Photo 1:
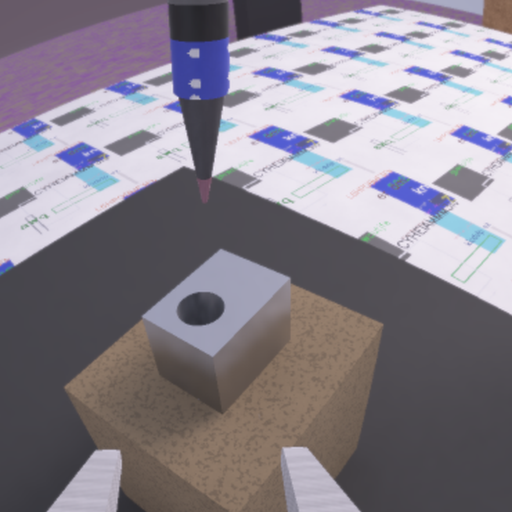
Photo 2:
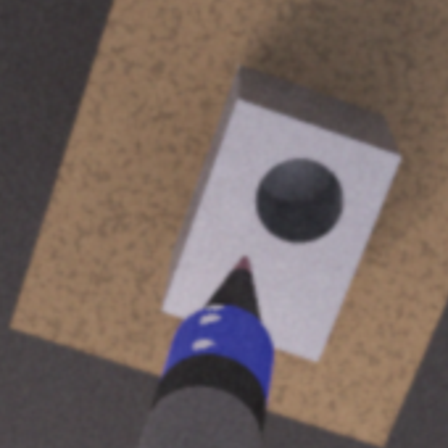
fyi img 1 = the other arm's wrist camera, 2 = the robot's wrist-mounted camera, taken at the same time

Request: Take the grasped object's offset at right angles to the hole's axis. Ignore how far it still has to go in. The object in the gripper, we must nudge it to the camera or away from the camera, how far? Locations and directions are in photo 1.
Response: Away from the camera, 9 mm.
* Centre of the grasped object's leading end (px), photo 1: (204, 201)
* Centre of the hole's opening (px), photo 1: (200, 308)
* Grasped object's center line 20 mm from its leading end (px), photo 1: (202, 127)
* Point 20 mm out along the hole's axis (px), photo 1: (191, 259)
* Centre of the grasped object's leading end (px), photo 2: (245, 259)
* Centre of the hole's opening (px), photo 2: (299, 201)
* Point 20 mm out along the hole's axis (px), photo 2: (303, 238)
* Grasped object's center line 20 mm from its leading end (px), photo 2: (230, 320)
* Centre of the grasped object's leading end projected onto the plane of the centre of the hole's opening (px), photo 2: (246, 173)
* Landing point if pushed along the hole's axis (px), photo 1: (222, 324)
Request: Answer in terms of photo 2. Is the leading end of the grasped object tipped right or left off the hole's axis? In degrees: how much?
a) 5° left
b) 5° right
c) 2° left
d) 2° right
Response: b
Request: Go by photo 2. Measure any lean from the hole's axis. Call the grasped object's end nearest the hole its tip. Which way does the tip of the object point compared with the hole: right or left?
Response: Right
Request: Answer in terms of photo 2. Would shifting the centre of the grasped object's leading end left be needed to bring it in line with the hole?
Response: No
